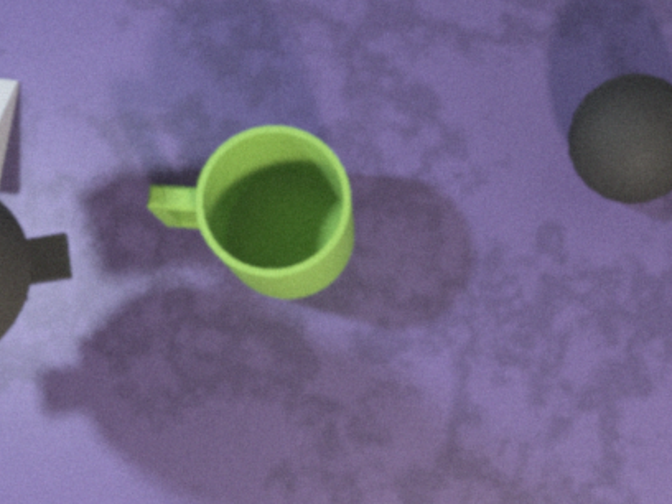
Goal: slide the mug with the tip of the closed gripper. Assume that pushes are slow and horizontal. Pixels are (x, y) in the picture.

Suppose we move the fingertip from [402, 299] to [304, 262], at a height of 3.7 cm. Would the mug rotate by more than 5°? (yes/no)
yes
